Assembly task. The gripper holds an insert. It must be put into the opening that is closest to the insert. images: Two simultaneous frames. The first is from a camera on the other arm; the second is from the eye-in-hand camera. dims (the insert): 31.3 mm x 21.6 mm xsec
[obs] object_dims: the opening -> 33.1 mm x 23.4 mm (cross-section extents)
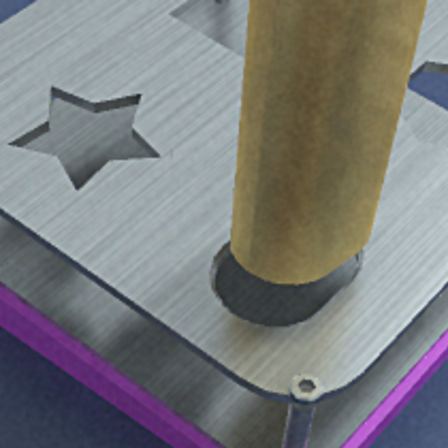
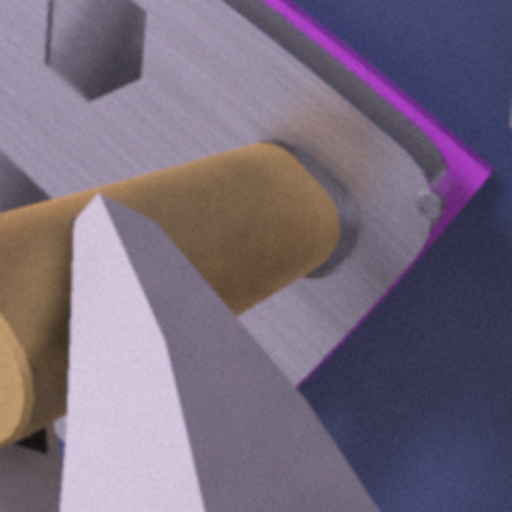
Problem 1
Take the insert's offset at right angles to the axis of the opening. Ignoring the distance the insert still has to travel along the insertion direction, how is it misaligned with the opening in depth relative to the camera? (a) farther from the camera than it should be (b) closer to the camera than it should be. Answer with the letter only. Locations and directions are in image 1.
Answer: a
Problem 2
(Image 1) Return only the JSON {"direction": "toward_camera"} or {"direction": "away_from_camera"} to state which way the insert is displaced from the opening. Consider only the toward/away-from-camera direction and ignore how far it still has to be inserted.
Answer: {"direction": "away_from_camera"}
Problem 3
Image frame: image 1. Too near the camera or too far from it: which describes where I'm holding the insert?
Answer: Too far from it.
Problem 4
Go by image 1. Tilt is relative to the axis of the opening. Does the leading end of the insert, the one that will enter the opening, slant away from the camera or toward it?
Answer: toward
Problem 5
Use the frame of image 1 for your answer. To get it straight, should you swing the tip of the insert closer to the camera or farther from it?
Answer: farther
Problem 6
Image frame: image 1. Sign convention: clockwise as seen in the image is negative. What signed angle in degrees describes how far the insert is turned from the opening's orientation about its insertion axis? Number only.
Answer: -4.1
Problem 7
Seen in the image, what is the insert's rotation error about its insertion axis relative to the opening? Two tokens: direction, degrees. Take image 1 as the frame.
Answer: clockwise 4.1
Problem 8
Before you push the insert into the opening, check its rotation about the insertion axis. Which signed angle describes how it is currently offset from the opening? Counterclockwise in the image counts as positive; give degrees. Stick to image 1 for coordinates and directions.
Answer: -4.1°
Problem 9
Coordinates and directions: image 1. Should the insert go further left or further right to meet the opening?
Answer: left
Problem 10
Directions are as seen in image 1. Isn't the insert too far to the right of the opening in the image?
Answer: Yes
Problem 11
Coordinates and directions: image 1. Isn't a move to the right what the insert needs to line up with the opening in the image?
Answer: No
